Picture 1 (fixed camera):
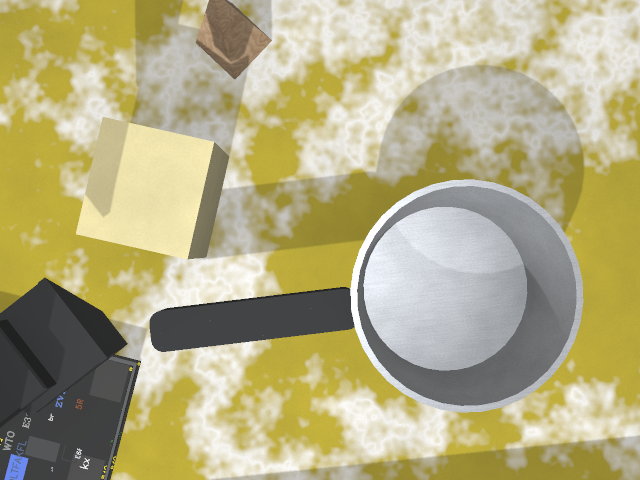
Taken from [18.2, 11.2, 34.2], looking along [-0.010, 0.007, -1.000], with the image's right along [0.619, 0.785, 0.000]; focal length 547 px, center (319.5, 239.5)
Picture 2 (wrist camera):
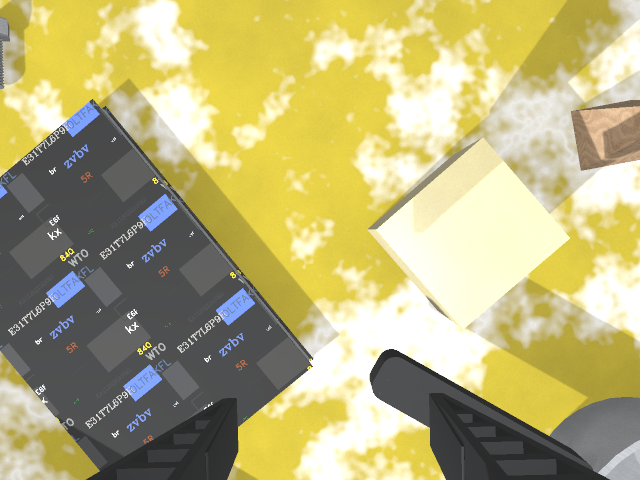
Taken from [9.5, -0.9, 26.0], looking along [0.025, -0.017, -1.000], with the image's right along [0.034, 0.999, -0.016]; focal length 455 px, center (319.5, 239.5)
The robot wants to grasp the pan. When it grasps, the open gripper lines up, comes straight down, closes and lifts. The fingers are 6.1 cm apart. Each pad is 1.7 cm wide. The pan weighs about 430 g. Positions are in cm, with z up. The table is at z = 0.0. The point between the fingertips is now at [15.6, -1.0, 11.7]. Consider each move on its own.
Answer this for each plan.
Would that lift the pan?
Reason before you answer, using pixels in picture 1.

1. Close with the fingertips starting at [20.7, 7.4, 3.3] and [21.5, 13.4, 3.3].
Open fingertips: [293, 323] and [386, 268]
Their height above the table: 3.3 cm
Way in: a finger hits the pan at [296, 335].
Answer: No

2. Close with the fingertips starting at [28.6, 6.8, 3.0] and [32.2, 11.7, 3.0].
Open fingertips: [371, 437] and [479, 433]
Their height above the table: 3.0 cm
Way in: clear.
Between the pads: nothing. They close 1.1 cm to the side of it.
Answer: No
